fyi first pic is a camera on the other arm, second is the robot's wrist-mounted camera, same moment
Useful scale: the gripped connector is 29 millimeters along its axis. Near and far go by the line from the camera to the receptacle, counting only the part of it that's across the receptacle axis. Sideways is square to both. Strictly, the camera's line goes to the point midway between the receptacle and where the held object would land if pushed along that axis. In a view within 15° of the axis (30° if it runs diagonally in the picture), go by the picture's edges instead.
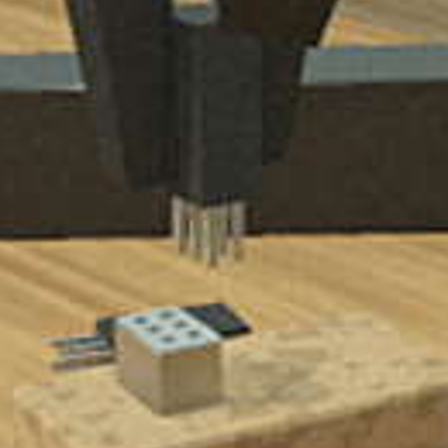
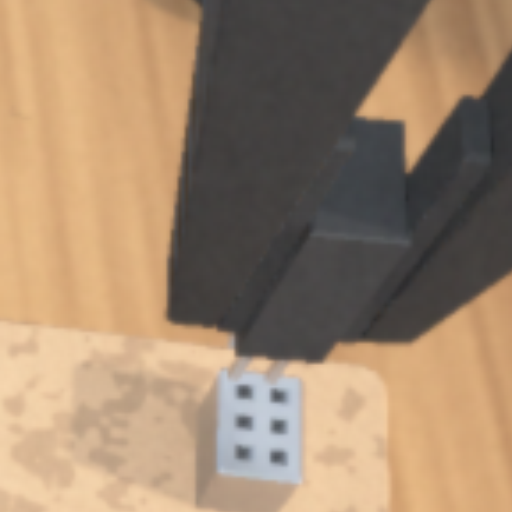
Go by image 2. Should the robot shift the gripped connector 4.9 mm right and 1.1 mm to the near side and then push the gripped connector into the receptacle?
Not yet. Tilt the gripped connector's back end 3 degrees to the far side, pivoting on its leading end. Twist it 2 degrees clockwise, as seen from its back end. Then make that move, and guide it straight in.

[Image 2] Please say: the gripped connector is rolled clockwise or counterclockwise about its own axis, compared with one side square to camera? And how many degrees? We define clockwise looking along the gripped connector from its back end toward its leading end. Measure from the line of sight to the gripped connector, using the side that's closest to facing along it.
counterclockwise, 29 degrees
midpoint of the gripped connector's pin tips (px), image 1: [209, 257]
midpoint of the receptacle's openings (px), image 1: [167, 326]
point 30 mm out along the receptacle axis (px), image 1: [165, 83]
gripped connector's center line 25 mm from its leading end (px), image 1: [202, 47]
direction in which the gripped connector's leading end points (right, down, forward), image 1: [0.06, 0.93, 0.36]
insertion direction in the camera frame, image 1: [0.04, 0.91, 0.41]
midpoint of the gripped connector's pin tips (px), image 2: [250, 344]
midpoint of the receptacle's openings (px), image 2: [262, 423]
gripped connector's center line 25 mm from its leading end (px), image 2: [341, 202]
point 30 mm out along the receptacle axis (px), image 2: [370, 255]
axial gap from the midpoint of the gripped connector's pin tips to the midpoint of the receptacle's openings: 9.2 mm
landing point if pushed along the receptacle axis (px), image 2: [224, 390]
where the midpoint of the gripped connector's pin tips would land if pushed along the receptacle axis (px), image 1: [209, 329]
